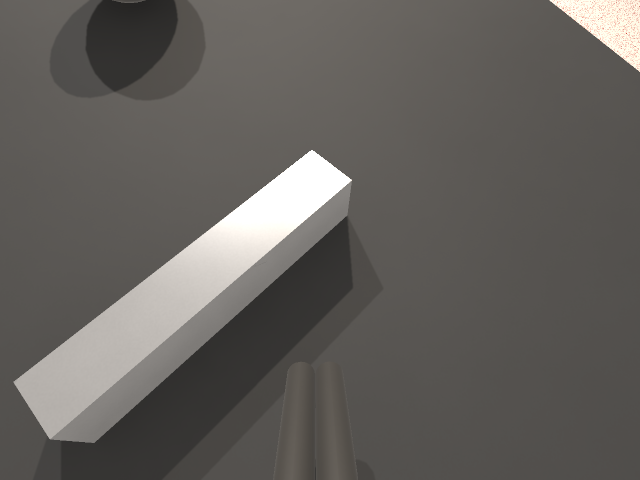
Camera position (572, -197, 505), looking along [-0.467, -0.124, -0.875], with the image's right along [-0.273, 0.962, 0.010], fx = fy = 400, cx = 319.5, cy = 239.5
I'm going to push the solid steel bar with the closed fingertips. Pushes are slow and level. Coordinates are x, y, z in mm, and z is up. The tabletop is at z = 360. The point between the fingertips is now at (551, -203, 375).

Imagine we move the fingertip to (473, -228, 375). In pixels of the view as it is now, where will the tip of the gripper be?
(310, 173)

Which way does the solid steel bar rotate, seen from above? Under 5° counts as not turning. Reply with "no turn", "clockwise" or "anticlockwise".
anticlockwise
